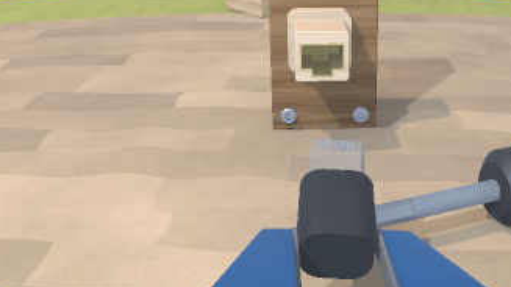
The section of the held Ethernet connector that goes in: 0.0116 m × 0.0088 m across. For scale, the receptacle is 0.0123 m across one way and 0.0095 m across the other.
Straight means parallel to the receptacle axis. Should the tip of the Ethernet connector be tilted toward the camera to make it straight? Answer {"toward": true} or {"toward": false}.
{"toward": false}
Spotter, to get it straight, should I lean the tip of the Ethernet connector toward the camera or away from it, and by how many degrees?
Away from the camera, 8°
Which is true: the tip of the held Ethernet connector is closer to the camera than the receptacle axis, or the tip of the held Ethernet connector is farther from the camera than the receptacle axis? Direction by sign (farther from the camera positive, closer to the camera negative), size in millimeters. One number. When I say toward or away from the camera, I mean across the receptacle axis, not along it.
+4.1
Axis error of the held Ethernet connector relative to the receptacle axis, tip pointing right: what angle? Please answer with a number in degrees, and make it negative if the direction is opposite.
+4
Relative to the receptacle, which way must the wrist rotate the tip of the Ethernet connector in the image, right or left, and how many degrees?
Left, 4 degrees
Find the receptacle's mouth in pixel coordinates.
[322, 56]
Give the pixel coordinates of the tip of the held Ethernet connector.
[335, 151]
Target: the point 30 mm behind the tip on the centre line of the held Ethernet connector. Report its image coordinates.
[336, 239]
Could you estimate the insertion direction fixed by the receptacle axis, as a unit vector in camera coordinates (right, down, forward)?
[0.07, -0.46, 0.89]
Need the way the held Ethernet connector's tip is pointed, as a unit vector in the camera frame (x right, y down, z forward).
[0.11, -0.59, 0.80]
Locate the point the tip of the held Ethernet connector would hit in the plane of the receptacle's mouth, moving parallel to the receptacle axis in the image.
[322, 69]
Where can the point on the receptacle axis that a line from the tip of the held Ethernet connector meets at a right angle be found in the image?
[335, 134]
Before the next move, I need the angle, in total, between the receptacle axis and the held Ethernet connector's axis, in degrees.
9°
